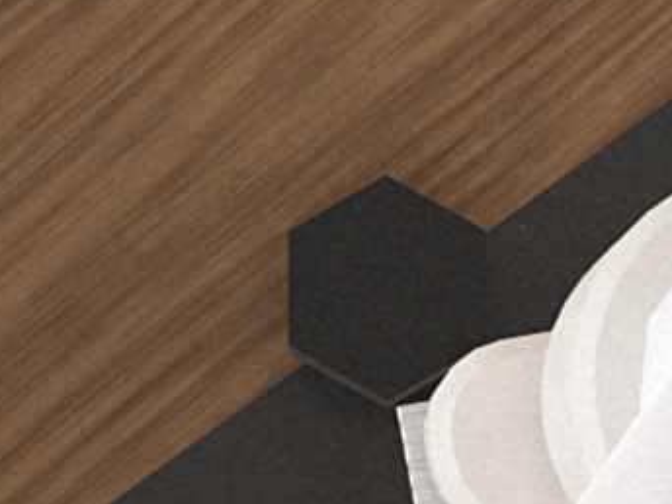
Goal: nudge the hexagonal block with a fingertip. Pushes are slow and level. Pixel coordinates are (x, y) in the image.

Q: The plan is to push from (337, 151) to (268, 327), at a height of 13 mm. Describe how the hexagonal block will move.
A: It slides, and turns counterclockwise by about 50° (seen from above).
